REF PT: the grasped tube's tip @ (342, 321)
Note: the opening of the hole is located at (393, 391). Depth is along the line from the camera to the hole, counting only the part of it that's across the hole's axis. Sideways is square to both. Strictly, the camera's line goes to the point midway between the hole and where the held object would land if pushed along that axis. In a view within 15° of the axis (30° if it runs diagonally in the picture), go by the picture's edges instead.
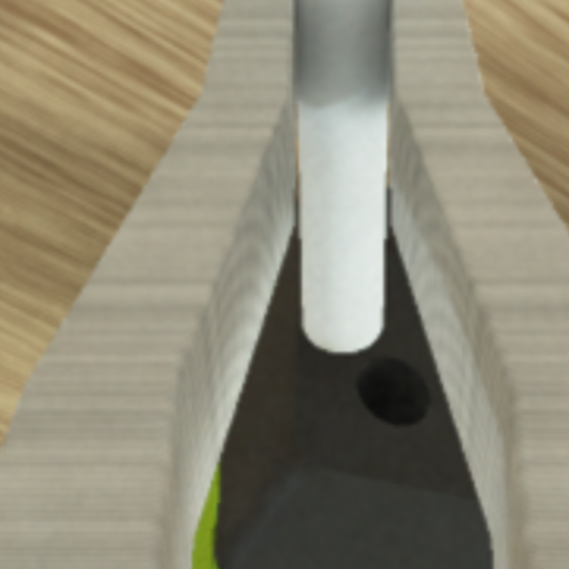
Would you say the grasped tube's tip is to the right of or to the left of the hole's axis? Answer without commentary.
Left
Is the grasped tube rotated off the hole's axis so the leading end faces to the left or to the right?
Right
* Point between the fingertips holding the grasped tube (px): (342, 7)
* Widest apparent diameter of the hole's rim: 80 px
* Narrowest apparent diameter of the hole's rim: 61 px
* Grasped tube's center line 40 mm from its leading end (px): (342, 38)
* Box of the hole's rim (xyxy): [357, 357, 430, 426]
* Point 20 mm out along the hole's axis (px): (465, 289)
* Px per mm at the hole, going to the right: 9.0
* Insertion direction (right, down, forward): [-0.35, 0.67, 0.65]
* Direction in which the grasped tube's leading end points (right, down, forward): [0.00, 0.77, 0.64]
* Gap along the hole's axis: 9 mm
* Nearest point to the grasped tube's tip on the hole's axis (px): (425, 345)
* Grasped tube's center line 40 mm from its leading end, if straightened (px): (496, 78)
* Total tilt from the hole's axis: 21.1°
